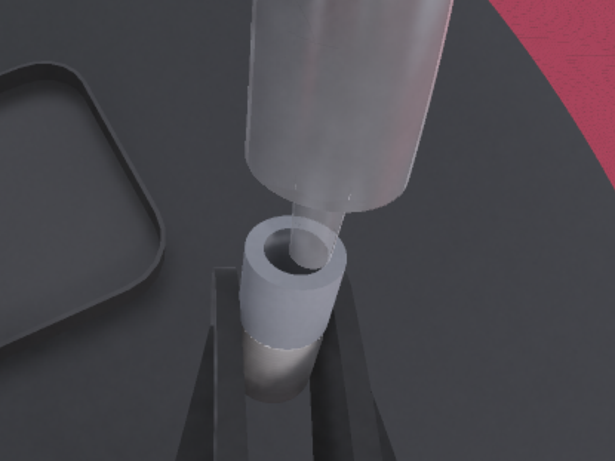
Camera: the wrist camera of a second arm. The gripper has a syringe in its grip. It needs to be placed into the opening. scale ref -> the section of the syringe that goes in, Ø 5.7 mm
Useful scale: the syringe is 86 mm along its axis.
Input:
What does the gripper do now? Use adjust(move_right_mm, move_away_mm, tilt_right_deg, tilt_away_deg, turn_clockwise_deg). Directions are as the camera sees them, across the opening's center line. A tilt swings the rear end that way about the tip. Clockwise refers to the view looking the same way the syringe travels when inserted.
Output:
adjust(-1.6, 0.2, 1, 0, 0)
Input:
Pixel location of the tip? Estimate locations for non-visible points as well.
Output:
(310, 253)
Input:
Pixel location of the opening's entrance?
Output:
(296, 250)
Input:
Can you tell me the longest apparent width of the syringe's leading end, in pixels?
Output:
42
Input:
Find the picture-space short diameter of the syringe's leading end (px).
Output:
29
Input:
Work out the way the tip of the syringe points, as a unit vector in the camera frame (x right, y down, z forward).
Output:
[0.02, 0.70, 0.72]
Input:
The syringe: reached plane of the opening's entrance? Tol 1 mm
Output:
Yes
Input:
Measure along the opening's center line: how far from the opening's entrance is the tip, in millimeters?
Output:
0.2 mm
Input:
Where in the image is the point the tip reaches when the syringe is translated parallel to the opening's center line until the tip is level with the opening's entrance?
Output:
(310, 254)
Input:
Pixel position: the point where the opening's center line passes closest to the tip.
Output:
(296, 249)
